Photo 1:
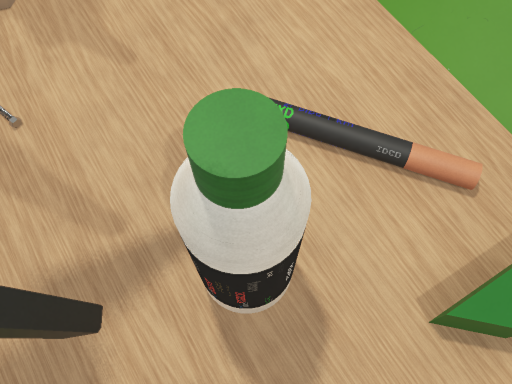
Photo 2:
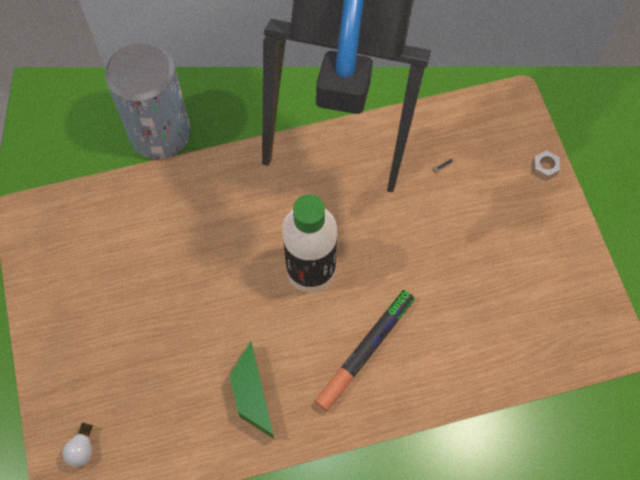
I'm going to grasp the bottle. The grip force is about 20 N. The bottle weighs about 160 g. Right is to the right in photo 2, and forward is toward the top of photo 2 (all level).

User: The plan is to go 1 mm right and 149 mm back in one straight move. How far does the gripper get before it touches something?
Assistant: All the way
